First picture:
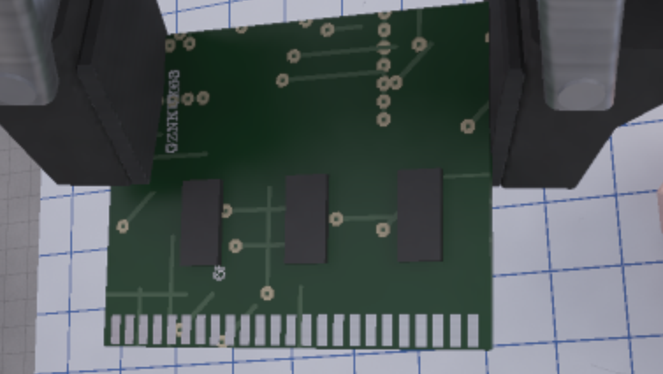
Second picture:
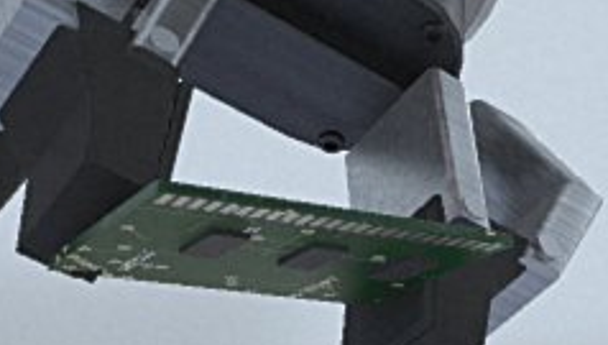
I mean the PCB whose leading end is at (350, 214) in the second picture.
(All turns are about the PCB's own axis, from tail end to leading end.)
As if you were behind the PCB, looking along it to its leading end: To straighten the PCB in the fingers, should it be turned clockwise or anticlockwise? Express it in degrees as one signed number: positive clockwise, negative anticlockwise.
-18
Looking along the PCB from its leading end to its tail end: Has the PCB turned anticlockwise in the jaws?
yes
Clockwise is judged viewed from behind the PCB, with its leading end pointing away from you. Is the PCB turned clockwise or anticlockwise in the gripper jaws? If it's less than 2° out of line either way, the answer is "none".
clockwise
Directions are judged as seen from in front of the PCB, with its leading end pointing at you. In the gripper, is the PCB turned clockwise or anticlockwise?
anticlockwise
